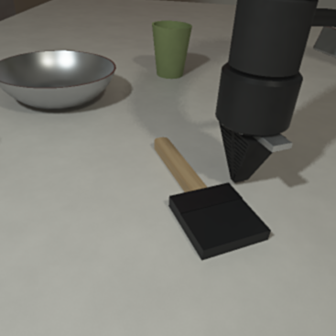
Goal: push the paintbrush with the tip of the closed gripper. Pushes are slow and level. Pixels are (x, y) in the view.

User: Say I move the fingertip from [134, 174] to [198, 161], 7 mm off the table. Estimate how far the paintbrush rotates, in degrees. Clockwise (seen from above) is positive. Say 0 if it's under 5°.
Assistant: 26
